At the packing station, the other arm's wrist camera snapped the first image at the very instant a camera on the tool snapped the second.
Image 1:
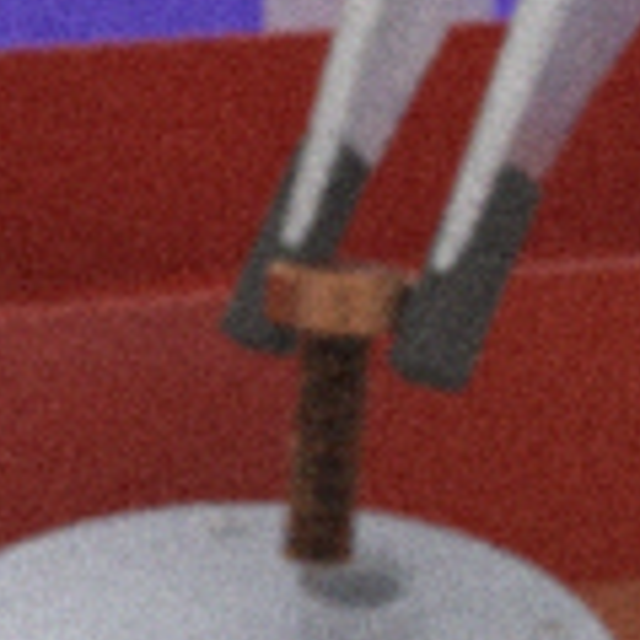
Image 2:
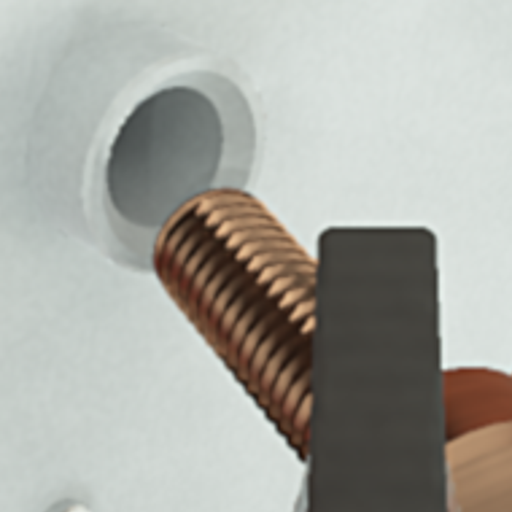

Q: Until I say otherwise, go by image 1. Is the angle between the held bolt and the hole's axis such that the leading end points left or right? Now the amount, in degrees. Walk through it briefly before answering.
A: Leading end at (317, 559)
30 mm back along its center line: (338, 329)
If it were straight, that would be at (316, 345)
The difference has a component of 21.5 px right
At about 8.01 px/mm, that's 21.5 / 8.01 = 2.7 mm
Its tail end leans asin(2.7 / 30) = 5° that way, so its leading end points left
Final answer: Left, 5°
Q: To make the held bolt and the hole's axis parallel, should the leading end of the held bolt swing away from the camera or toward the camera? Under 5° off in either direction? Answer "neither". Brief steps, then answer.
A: If it were straight, the held bolt would be seen about 62° from end-on
It's seen about 76° from end-on
Its tail end leans 76 - 62 = 14° away from the camera, so its leading end points toward the camera
Final answer: Away
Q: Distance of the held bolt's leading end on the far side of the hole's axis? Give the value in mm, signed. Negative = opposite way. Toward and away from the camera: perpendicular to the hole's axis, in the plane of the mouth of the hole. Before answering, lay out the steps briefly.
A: Image 1: leading end at (317, 559), hole at (360, 580)
Image 2: leading end at (209, 242), hole at (181, 165)
Let g be the gap along the axis, d the offset away from image 1's camera, and s the offset to the right in image 1
s ≈ -5.5 mm
In image 1 it looks 2.7 mm out along the axis: 0.87 g + 0.49 d + 0.01 s = 2.7
In image 2 it looks 4.0 mm across the axis (down is positive): 0.99 d - 0.15 s = 4.0
Solving: g = 1.4 mm, d = 3.2 mm
Final answer: 3.2
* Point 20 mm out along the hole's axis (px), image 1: (360, 439)
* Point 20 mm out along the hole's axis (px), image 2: (371, 266)
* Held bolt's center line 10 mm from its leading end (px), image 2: (271, 313)
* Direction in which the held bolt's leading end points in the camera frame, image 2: [-0.49, -0.57, 0.65]
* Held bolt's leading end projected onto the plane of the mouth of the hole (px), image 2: (198, 235)
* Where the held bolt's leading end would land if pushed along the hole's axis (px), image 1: (317, 568)
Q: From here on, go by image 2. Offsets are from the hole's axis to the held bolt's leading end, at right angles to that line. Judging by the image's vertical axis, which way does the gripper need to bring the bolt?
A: Up
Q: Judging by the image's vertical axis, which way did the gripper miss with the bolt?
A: Down
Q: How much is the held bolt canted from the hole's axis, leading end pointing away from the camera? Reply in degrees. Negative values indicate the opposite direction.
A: 7
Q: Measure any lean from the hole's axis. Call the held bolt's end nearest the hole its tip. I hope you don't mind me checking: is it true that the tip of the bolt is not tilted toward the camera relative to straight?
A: Yes
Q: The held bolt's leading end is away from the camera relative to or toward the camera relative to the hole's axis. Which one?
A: Away
